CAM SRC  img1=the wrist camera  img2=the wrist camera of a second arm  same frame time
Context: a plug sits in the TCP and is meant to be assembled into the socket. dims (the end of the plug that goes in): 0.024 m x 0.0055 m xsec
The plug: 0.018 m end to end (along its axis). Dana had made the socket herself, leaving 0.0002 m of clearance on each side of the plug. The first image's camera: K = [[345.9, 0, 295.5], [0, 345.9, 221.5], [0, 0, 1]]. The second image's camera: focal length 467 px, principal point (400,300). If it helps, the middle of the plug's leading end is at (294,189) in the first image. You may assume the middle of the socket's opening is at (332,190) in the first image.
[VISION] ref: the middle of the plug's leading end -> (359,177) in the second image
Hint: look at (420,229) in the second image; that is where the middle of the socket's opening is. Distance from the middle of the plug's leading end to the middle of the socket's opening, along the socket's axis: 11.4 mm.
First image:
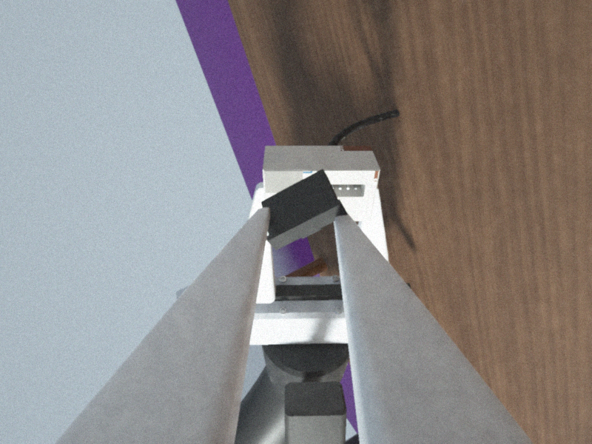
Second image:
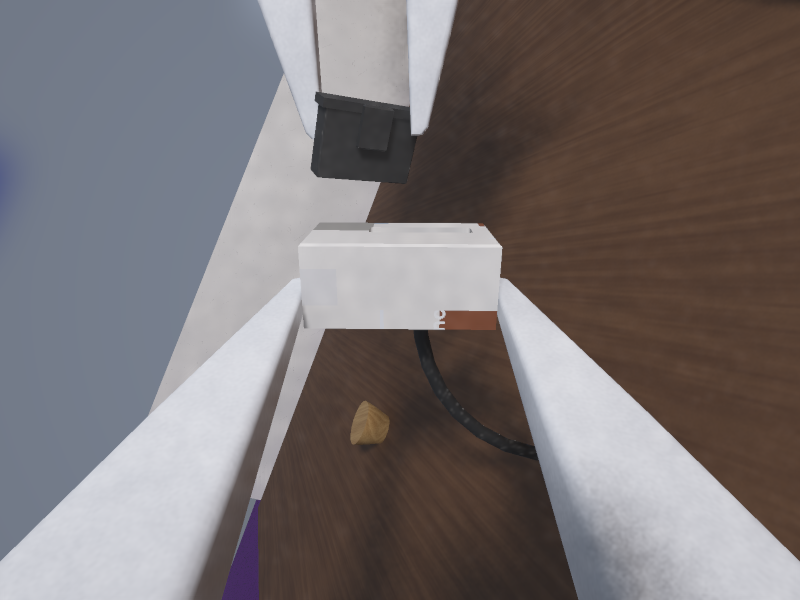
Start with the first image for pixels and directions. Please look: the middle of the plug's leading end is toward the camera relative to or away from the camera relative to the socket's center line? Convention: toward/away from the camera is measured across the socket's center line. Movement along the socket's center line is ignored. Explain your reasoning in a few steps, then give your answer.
The first image: leading end at (294,189), socket at (332,190)
The second image: leading end at (359,177), socket at (420,229)
Let g be the gap along the axis, d the offset away from the first image's camera, and s the offset to the right in the first image
s ≈ -13.7 mm
In the first image it looks -2.9 mm out along the axis: 0.56 g + 0.83 d + 0.08 s = -2.9
In the second image it looks 12.7 mm out along the axis: 0.98 g - 0.2 d + 0.03 s = 12.7
Solving: g = 11.4 mm, d = -9.8 mm
=> Toward
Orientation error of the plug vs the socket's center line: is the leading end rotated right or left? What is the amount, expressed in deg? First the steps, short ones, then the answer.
Leading end at (294,189)
10 mm back along its center line: (301,210)
If it were straight, that would be at (294,207)
The difference has a component of 5.9 px right
At about 3.13 px/mm, that's 5.9 / 3.13 = 1.9 mm
Its back end leans asin(1.9 / 10) = 11° that way, so its leading end points left
=> Left, 11 degrees
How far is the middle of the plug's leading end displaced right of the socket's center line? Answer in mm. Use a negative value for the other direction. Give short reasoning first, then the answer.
Leading end at (294,189), socket at (332,190)
Gap along the axis ≈ 11.4 mm
Pushed straight in, it lands at (293,172)
Its miss has a component of 36.8 px left
Scale that way ≈ 2.69 px/mm
Offset = 36.8 / 2.69 = 13.7 mm
=> -13.7
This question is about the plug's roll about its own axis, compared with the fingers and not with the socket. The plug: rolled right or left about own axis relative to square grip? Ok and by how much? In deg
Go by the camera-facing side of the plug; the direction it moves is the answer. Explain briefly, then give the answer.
Across its leading end, its midline runs from (263,205) to (325,173)
Square in the fingers, that would run from (259,195) to (328,184)
So it's rolled about 26° left
=> Left, 26 degrees
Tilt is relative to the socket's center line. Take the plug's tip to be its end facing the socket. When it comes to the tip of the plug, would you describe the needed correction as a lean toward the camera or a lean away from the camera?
Away
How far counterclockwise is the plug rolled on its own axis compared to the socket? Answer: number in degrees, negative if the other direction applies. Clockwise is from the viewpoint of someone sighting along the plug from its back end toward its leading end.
+28
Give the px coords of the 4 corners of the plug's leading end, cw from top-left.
(259,201), (322,167), (328,178), (267,210)
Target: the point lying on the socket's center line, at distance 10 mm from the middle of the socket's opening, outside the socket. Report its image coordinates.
(335,206)
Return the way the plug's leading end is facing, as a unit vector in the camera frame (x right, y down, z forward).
[-0.23, -0.73, 0.64]
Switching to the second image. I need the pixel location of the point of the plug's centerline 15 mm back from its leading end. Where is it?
(371,114)
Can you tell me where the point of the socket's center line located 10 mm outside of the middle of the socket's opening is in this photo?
(421,187)
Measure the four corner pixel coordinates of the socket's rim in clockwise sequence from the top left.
(370,227), (469,227), (473,232), (368,232)
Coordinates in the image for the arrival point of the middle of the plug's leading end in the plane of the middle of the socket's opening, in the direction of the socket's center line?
(361,223)
